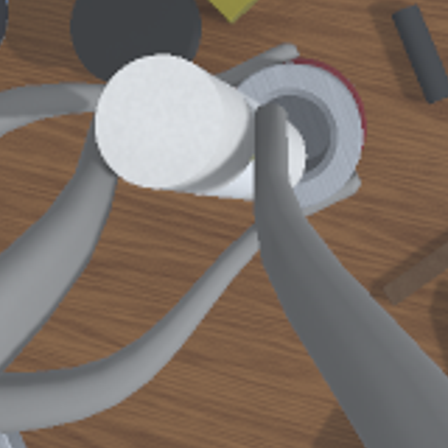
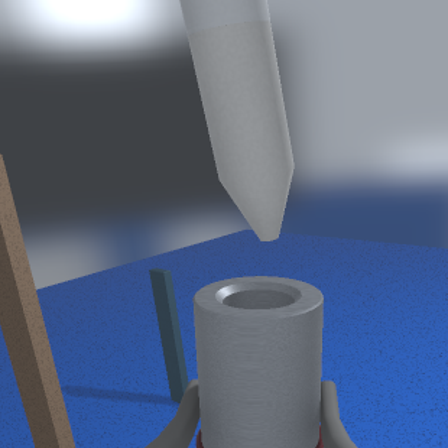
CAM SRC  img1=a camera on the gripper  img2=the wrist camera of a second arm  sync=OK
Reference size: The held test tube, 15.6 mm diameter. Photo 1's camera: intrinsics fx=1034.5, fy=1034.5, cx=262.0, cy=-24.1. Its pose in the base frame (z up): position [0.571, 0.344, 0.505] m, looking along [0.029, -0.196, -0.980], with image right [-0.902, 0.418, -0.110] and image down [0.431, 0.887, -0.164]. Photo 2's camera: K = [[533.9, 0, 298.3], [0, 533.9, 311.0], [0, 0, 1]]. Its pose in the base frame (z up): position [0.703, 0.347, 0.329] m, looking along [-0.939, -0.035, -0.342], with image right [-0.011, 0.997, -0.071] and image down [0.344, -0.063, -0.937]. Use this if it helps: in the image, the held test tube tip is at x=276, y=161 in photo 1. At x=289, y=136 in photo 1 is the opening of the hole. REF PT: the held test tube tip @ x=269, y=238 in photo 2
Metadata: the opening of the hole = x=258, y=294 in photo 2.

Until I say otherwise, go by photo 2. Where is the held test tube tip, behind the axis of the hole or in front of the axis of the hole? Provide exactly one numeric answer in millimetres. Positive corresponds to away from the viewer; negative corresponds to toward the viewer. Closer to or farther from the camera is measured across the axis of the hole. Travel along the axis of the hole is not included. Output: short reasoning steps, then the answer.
Leading end at x=269, y=238, hole at x=258, y=294
Gap along the axis ≈ 13.8 mm
Pushed straight in, it lands at x=270, y=299
Its miss has a component of 5.1 px toward the viewer
Scale that way ≈ 1.45 px/mm
Offset = 5.1 / 1.45 = 3.5 mm
Answer: -3.5
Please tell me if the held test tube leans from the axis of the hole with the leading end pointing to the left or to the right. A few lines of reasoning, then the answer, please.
Leading end at x=269, y=238
30 mm back along its center line: x=240, y=88
If it were straight, that would be at x=268, y=86
The difference has a component of 27.7 px to the left
At about 5.19 px/mm, that's 27.7 / 5.19 = 5.3 mm
Its tail end leans asin(5.3 / 30) = 10° that way, so its leading end points to the right
Answer: right
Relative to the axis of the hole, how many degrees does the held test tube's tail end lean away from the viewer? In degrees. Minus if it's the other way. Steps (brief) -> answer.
If it were straight, the held test tube would be seen about 77° from end-on
It's seen about 76° from end-on
Its tail end leans 77 - 76 = 1° toward the viewer, so its leading end points away from the viewer
Answer: -1
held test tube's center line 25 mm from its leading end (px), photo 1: x=250, y=152
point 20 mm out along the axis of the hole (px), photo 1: x=283, y=143
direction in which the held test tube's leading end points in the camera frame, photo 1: [0.18, 0.23, 0.96]
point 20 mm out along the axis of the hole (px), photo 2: x=257, y=206
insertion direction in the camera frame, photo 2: [-0.01, 0.94, 0.35]
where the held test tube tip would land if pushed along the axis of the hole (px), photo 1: x=280, y=155
